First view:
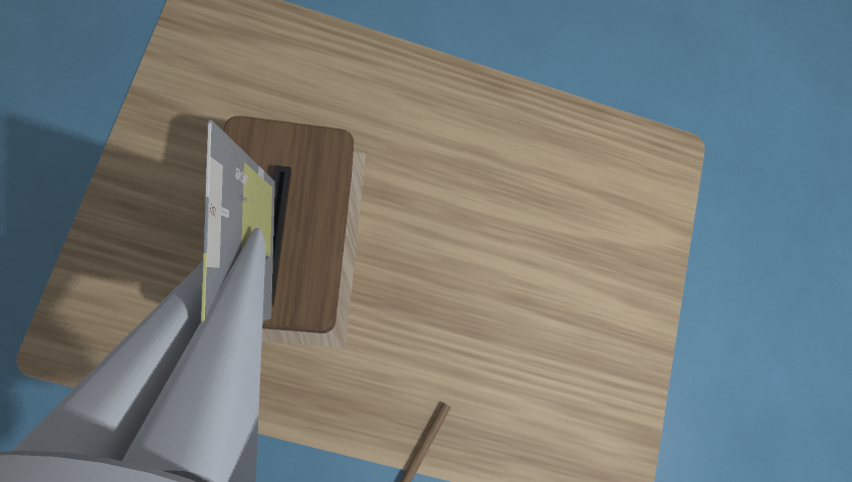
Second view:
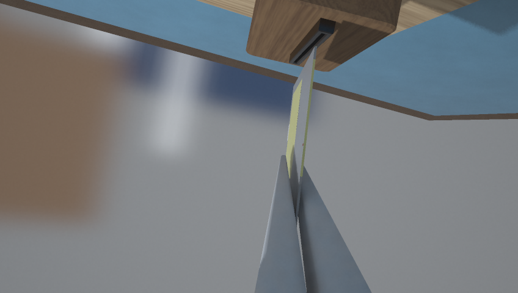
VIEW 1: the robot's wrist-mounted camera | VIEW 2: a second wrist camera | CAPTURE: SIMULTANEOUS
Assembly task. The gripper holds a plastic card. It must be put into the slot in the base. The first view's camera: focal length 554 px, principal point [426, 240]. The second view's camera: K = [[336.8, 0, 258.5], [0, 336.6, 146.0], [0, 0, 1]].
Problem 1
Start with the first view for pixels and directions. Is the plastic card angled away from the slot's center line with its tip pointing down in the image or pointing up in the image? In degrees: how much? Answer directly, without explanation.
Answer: up, 7°

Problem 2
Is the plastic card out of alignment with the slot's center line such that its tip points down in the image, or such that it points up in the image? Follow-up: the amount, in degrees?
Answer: up, 7°

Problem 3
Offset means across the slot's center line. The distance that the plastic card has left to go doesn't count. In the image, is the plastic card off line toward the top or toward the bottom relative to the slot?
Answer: Toward the bottom

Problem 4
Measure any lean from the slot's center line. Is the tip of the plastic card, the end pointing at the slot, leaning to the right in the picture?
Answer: Yes

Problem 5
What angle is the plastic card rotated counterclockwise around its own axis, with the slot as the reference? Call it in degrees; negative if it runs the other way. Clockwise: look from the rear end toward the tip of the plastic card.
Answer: +5

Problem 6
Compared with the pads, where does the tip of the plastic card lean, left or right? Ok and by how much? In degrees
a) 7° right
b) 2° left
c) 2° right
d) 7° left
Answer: d
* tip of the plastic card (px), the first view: [272, 249]
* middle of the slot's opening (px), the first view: [273, 233]
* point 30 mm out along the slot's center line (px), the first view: [264, 216]
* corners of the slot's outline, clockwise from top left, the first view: [279, 172], [283, 172], [266, 297], [262, 297]
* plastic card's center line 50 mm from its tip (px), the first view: [241, 240]
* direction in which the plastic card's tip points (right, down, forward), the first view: [-0.09, 0.07, 0.99]
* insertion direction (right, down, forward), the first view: [-0.15, 0.19, 0.97]
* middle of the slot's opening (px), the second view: [307, 51]
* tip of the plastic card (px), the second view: [303, 69]
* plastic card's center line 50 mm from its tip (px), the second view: [291, 174]
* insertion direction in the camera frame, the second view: [0.19, -0.98, 0.00]
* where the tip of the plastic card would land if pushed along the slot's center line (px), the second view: [308, 45]
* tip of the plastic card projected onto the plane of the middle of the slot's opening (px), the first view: [275, 254]

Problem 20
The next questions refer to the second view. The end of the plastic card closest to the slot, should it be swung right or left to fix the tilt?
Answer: It should be swung right.

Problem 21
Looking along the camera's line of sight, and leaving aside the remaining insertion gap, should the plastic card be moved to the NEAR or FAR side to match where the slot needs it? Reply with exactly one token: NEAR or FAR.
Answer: FAR

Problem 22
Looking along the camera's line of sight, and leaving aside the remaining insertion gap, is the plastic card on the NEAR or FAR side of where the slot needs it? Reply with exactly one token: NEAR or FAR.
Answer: NEAR
